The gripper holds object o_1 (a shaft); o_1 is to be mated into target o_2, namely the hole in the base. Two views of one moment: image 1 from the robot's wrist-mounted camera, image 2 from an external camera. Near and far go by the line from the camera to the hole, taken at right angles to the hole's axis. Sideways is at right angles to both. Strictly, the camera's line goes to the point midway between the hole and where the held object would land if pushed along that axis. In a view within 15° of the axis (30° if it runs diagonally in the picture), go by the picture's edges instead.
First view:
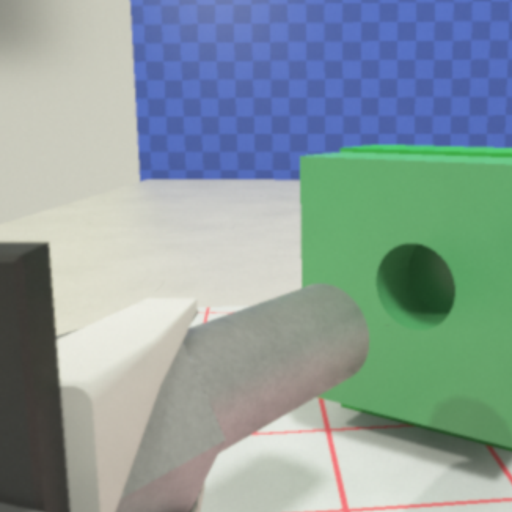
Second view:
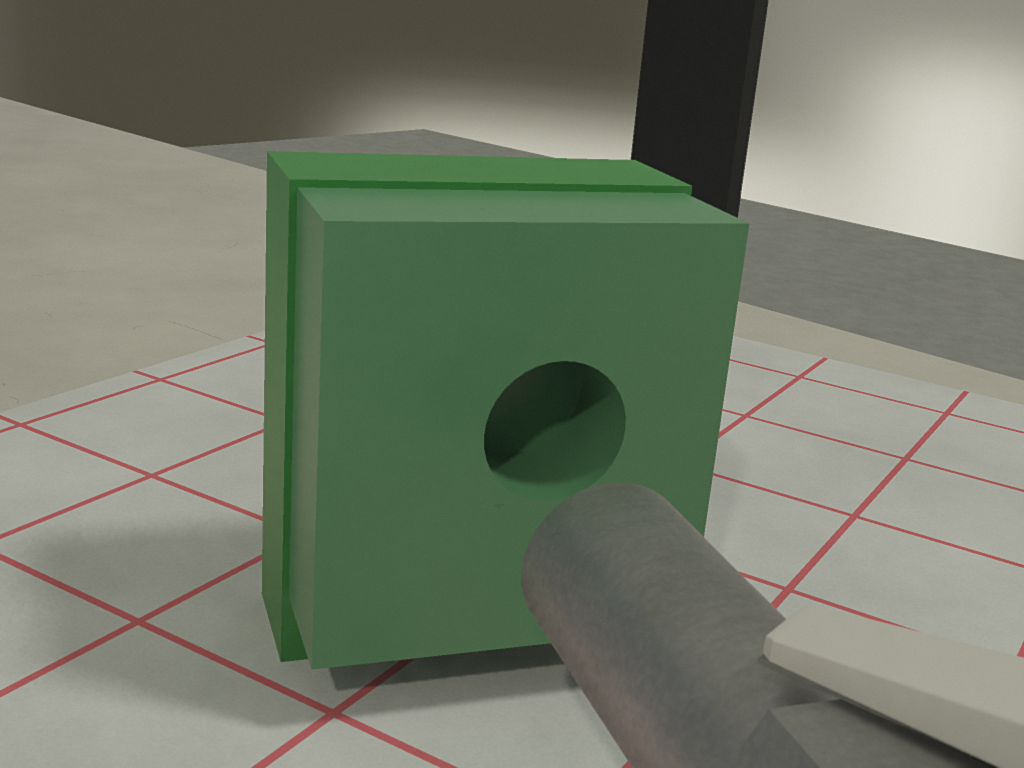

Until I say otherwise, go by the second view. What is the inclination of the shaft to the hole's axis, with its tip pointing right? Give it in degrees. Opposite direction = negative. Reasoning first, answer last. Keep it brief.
Tip at [599, 556]
30 mm back along its center line: [690, 668]
If it were straight, that would be at [689, 668]
The difference has a component of 0.4 px right
At about 7.98 px/mm, that's 0.4 / 7.98 = 0.1 mm
Its tail end leans asin(0.1 / 30) = 0° that way
Answer: 0
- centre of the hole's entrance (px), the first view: [414, 286]
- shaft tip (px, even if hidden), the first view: [330, 330]
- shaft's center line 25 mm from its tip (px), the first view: [270, 358]
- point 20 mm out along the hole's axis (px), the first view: [380, 302]
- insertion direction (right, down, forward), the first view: [0.55, -0.15, 0.82]
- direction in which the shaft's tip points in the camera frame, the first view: [0.54, -0.15, 0.82]
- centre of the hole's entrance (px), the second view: [556, 432]
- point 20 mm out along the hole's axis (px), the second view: [599, 480]
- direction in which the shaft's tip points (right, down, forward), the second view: [-0.32, -0.34, 0.88]
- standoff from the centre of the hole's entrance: 35.4 mm
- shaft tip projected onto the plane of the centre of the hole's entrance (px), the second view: [521, 460]
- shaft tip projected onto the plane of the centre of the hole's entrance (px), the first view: [396, 300]
